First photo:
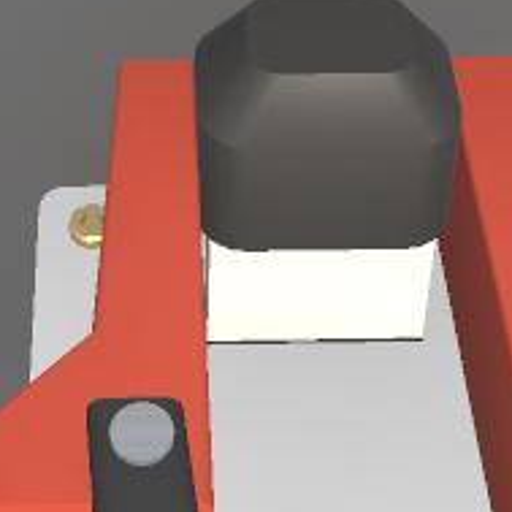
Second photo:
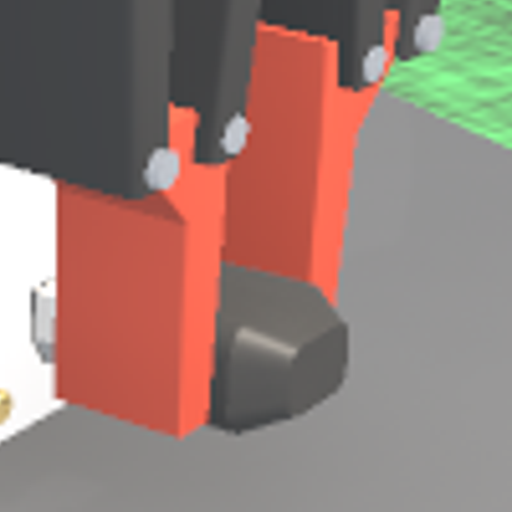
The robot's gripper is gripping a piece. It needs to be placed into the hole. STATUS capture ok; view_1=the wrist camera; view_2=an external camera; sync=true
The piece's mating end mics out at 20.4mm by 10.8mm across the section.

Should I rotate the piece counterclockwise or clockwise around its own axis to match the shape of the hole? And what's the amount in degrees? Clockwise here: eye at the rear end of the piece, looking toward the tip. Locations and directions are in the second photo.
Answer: 0 degrees
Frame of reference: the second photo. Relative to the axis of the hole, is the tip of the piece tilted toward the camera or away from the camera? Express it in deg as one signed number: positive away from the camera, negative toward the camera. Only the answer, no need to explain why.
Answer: 0
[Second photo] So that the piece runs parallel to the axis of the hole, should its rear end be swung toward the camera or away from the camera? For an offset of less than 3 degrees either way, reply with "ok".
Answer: ok
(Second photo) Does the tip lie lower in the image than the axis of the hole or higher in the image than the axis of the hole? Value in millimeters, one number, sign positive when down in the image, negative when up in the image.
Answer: 0.0
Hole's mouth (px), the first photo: (309, 292)
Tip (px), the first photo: (309, 291)
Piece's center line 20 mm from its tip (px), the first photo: (320, 151)
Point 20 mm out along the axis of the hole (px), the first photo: (319, 152)
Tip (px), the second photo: (76, 305)
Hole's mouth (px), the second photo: (75, 306)
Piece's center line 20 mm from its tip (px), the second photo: (211, 341)
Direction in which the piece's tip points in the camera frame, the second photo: [-0.77, -0.23, 0.60]
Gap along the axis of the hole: 0.2 mm
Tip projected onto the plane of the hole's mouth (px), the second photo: (75, 305)
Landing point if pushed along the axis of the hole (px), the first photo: (309, 292)
